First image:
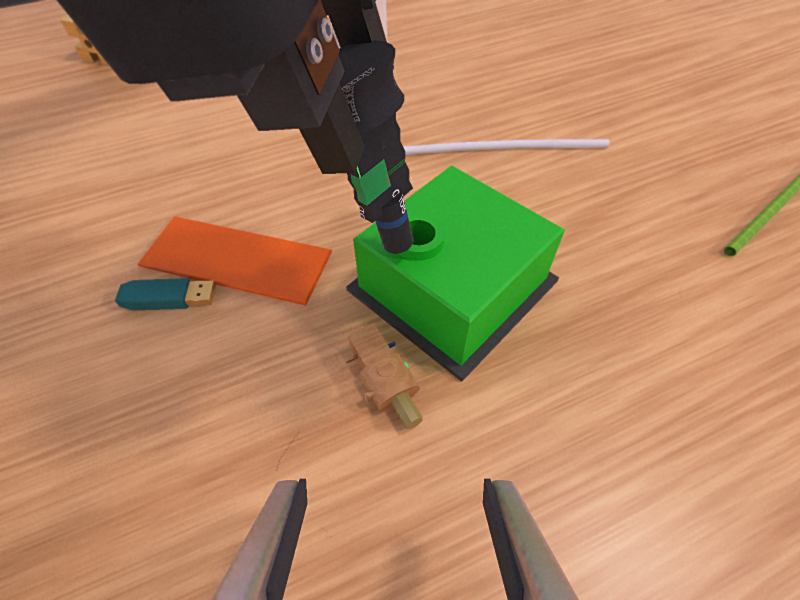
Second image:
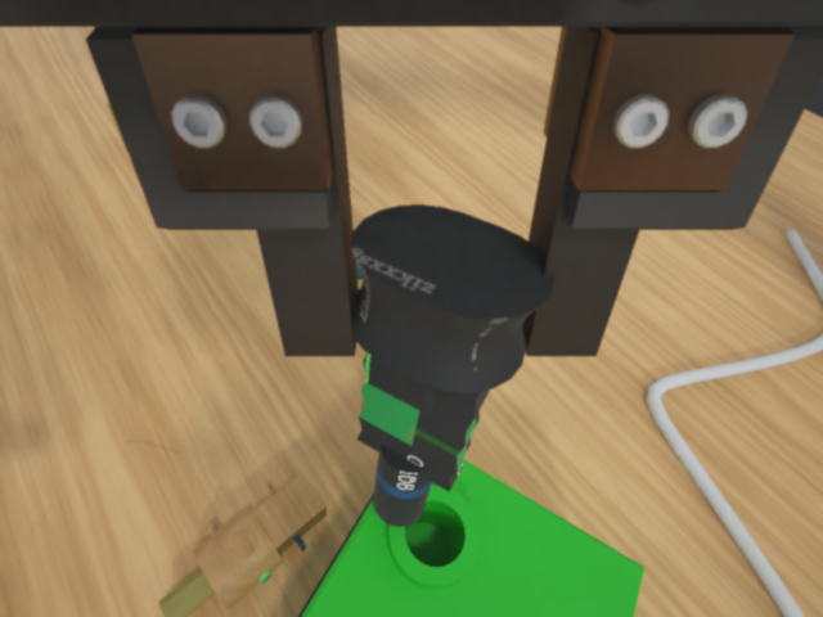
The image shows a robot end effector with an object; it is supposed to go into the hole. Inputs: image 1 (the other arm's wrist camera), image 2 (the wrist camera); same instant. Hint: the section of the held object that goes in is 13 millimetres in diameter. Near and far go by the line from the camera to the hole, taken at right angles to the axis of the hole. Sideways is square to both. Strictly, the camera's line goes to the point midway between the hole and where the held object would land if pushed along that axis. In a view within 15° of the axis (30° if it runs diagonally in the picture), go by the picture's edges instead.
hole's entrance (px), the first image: [418, 232]
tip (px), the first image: [398, 243]
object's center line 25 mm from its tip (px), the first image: [385, 196]
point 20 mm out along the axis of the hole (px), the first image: [419, 196]
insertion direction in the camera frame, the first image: [0.02, 0.58, 0.82]
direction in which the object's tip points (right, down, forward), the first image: [0.20, 0.61, 0.77]
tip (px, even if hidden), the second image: [398, 501]
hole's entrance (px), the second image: [435, 532]
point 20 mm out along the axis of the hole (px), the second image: [449, 510]
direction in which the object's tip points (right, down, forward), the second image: [-0.12, 0.75, 0.65]
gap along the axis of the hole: 1.3 mm
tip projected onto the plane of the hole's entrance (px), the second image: [398, 502]
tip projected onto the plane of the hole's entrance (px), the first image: [398, 245]
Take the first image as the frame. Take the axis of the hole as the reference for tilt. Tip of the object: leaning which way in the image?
Right
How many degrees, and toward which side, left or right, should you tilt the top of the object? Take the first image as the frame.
10.8 degrees, right
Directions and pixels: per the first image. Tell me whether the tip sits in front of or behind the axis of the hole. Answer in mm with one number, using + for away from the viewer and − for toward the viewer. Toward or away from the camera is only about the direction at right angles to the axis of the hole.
-7.5
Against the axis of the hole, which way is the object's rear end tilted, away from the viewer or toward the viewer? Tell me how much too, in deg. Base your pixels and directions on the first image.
2.9° away
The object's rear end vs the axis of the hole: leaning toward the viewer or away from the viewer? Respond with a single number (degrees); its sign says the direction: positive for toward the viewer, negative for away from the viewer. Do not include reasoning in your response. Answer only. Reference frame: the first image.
-2.9
